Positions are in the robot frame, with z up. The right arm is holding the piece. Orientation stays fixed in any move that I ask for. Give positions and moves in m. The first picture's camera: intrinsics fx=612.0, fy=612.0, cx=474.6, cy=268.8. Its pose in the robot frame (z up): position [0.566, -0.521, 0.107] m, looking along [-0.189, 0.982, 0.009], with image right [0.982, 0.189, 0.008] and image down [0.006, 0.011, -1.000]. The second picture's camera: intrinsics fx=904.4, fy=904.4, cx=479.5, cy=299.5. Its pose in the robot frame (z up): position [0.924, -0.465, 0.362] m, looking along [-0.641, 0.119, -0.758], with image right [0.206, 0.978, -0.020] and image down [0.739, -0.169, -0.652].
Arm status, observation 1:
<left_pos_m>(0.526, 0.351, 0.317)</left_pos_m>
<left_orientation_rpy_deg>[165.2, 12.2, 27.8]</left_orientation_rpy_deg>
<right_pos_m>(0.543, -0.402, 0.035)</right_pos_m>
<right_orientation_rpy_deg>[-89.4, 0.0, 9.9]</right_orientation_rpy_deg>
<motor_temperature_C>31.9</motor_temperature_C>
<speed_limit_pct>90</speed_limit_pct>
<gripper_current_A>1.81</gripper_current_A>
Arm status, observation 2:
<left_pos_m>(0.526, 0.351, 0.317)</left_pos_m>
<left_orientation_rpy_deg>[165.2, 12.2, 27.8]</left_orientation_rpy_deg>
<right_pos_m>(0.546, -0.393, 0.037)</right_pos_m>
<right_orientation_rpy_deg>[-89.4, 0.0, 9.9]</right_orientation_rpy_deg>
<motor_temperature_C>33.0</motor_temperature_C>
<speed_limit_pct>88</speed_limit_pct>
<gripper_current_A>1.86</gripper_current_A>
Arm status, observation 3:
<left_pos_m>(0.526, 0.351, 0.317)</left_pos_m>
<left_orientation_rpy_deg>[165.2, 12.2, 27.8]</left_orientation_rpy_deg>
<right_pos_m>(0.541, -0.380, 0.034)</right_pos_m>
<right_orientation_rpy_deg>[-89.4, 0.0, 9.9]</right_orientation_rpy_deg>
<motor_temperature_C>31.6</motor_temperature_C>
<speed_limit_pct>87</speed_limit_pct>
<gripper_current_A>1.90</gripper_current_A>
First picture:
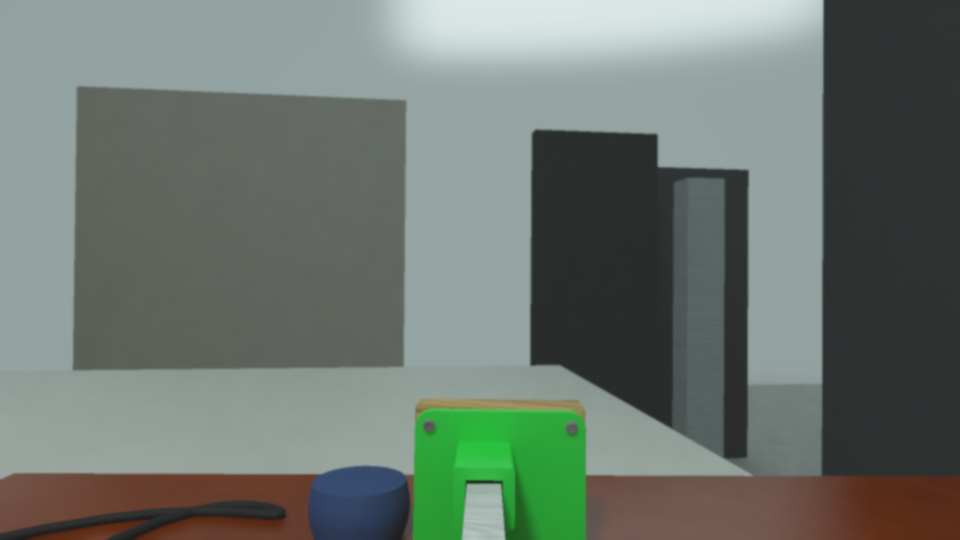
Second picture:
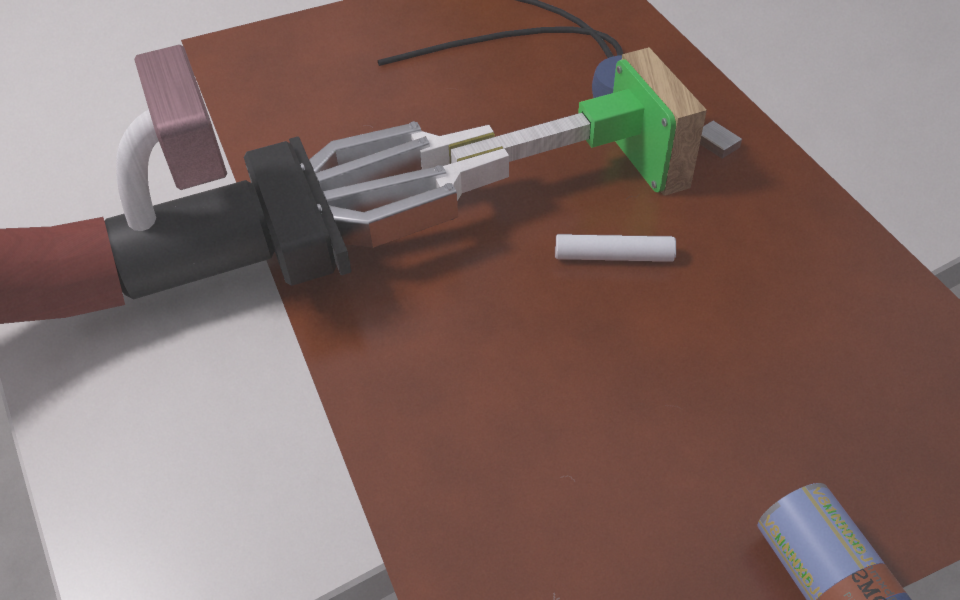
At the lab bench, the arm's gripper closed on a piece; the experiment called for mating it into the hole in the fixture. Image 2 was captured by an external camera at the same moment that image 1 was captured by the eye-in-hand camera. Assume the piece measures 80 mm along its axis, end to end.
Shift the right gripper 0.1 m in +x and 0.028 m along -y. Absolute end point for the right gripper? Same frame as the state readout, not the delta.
(0.641, -0.408, 0.034)
